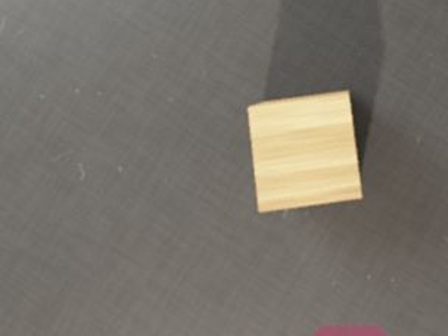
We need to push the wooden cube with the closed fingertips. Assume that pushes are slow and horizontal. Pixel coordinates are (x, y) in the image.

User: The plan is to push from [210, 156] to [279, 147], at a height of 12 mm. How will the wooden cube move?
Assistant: It slides along with almost no turn.
